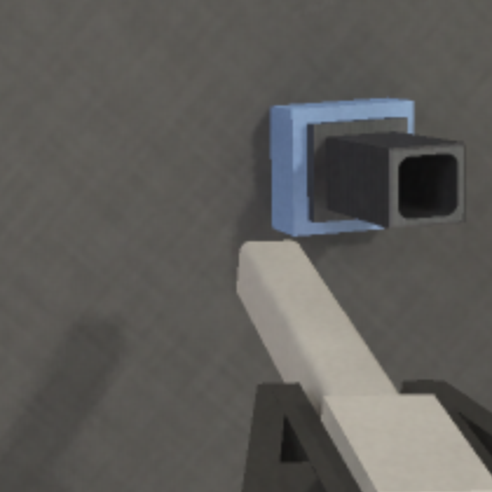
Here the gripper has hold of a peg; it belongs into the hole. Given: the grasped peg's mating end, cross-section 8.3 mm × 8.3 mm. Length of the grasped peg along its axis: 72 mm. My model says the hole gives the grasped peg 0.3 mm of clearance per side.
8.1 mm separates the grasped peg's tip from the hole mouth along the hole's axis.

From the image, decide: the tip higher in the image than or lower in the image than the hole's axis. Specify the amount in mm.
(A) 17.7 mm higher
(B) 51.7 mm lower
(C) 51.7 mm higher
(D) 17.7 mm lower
D
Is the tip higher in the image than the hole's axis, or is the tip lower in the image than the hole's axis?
lower
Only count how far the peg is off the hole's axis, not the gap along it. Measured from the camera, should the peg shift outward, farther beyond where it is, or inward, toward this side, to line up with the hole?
Outward
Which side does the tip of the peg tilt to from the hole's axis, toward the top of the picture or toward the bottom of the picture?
up
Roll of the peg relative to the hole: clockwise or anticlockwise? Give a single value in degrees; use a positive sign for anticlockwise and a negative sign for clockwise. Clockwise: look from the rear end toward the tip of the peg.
-3
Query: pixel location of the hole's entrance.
(428, 186)
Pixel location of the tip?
(268, 269)
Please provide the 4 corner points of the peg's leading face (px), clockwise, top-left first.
(240, 241), (301, 240), (295, 297), (235, 298)
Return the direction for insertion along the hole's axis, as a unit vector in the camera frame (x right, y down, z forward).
[-0.15, -0.23, 0.96]
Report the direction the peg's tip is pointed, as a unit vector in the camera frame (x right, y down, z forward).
[-0.06, -0.44, 0.90]
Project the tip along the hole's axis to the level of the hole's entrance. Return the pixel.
(250, 261)
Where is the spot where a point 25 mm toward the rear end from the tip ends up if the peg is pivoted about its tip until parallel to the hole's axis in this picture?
(334, 301)
